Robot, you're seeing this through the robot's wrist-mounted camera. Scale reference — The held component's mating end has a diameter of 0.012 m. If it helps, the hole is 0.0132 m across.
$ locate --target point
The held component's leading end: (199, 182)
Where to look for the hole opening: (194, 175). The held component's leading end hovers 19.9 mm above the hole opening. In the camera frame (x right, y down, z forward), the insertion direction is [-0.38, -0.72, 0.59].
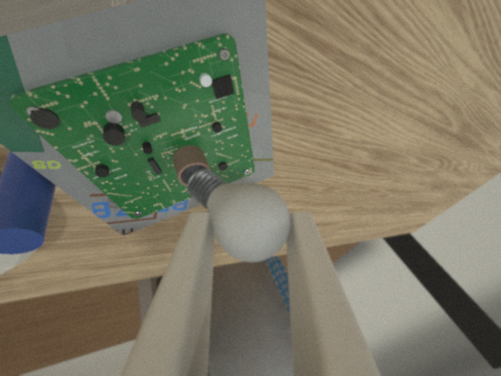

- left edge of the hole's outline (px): (181, 179)
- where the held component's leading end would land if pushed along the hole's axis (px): (187, 149)
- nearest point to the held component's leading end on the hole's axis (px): (205, 207)
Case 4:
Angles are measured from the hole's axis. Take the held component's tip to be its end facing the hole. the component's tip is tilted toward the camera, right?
no
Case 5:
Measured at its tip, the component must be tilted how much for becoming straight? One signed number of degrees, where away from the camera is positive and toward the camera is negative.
-3°
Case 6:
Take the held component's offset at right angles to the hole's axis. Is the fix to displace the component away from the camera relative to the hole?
Yes
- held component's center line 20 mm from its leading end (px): (237, 210)
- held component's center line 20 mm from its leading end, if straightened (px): (214, 226)
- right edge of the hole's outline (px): (208, 171)
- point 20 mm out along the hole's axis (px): (205, 207)
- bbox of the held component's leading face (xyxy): [186, 168, 211, 195]
